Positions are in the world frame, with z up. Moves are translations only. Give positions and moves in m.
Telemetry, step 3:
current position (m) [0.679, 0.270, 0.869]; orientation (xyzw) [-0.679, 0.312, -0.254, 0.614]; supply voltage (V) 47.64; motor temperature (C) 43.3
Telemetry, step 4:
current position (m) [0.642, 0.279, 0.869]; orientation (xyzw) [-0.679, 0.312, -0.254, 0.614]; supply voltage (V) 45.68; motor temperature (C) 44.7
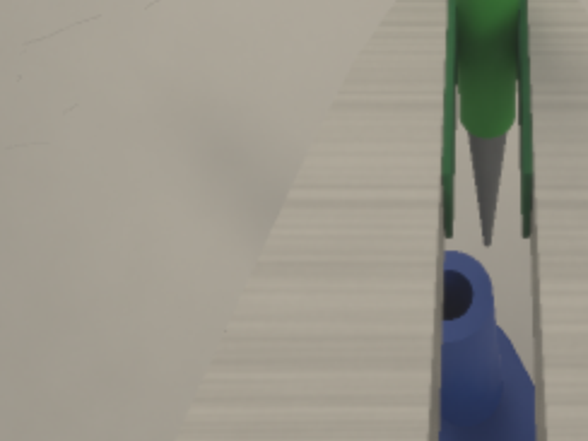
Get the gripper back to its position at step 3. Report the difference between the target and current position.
[0.037, -0.009, 0.000]
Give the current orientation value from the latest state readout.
[-0.679, 0.312, -0.254, 0.614]
